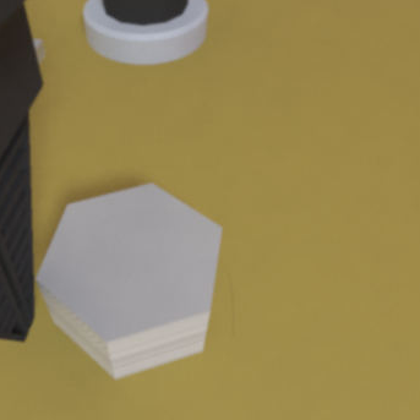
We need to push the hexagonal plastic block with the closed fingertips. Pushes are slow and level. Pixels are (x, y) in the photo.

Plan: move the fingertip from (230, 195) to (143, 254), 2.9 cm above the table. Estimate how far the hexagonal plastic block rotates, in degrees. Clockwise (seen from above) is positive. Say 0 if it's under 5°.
0
